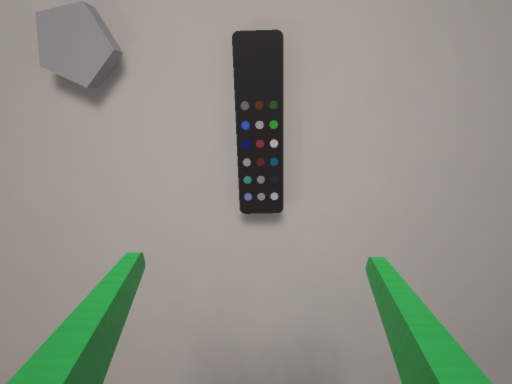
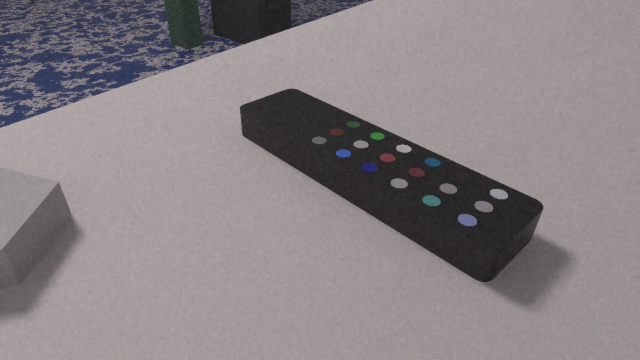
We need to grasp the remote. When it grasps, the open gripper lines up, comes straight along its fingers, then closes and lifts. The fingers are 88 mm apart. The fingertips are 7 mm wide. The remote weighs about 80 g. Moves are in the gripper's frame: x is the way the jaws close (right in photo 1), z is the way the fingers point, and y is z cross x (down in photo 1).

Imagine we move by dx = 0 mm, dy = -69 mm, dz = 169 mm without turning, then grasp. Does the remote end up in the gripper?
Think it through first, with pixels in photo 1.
Open fingertips: (200, 30) and (317, 32)
Their height above the table: 27 mm
Way in: clear.
Between the pads: nothing. They close 10 mm short of it.
Answer: No

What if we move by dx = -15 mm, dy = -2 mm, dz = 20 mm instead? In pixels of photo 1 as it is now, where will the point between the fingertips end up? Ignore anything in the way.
(223, 223)

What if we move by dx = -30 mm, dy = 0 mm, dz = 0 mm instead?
(178, 258)

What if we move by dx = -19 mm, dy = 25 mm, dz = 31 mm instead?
(219, 251)

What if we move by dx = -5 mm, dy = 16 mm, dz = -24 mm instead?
(240, 341)

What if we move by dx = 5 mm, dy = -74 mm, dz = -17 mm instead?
(282, 68)

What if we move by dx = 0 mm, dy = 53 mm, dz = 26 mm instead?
(254, 295)

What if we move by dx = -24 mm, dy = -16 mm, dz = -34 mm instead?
(166, 306)

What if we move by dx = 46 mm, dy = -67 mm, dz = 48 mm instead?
(370, 60)
